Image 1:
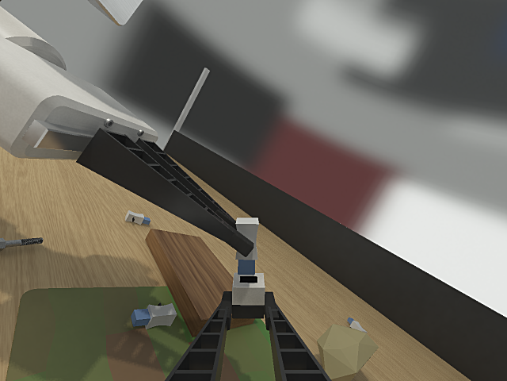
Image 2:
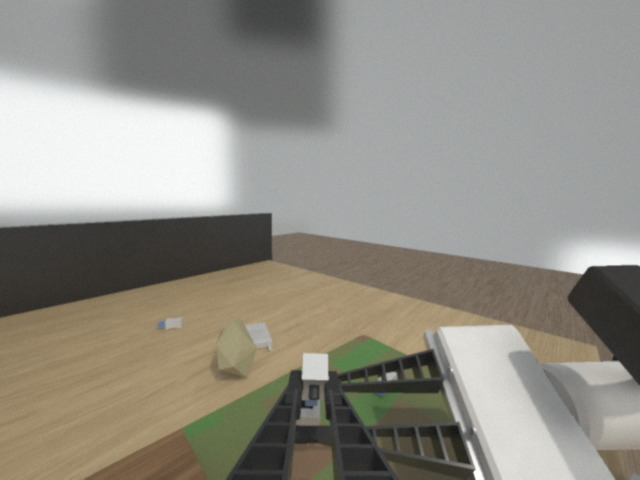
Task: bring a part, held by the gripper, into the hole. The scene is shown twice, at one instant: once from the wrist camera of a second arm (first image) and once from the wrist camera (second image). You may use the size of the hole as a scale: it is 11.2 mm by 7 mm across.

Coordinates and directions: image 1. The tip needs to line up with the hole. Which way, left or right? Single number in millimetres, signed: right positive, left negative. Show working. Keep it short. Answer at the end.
Tip at (246, 272), hole at (248, 279)
Gap along the axis ≈ 6.4 mm
Pushed straight in, it lands at (246, 281)
Its miss has a component of 2.5 px left
Scale that way ≈ 1.51 px/mm
Offset = 2.5 / 1.51 = 1.7 mm
=> 1.7

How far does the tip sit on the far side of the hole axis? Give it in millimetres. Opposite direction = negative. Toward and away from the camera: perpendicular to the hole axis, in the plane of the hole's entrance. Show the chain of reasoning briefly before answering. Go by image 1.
Image 1: tip at (246, 272), hole at (248, 279)
Image 2: tip at (311, 396), hole at (307, 398)
Let g be the gap along the axis, d the offset away from image 1's camera, and s the offset to the right in image 1
s ≈ -1.6 mm
In image 1 it looks 4.3 mm out along the axis: 0.84 g + 0.54 d = 4.3
In image 2 it looks 2.2 mm across the axis (right is positive): -0.99 d - 0.16 s = 2.2
Solving: g = 6.4 mm, d = -2.0 mm
=> -2.0

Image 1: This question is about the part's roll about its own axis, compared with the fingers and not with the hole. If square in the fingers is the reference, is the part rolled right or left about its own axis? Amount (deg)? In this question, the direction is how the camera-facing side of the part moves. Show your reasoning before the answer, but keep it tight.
Across its tip, its midline runs from (238, 272) to (254, 272)
Square in the fingers, that would run from (238, 272) to (254, 272)
So it's rolled about 0°
=> 0°

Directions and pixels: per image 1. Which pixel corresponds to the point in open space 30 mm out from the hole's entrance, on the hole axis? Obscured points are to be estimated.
(249, 236)

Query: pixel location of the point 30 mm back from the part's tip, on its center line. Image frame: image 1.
(247, 227)

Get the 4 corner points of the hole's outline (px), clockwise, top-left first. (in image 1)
(240, 276), (256, 276), (257, 282), (240, 282)

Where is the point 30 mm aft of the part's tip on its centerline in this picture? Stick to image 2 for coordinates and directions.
(314, 370)

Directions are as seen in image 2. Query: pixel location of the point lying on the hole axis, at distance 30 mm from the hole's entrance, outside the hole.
(312, 373)

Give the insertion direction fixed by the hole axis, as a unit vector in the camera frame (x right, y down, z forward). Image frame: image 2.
[-0.12, 0.79, 0.60]

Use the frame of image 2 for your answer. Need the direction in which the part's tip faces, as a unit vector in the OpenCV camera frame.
[-0.08, 0.79, 0.60]

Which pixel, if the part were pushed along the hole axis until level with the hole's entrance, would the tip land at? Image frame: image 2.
(310, 401)
